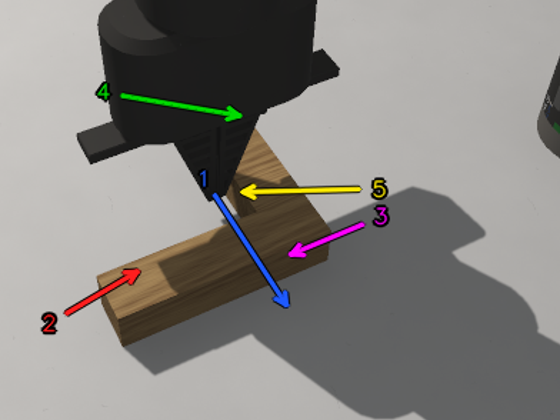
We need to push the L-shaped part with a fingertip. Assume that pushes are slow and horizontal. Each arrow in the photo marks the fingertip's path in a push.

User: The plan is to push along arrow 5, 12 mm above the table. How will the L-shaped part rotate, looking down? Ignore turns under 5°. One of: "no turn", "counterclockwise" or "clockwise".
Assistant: counterclockwise
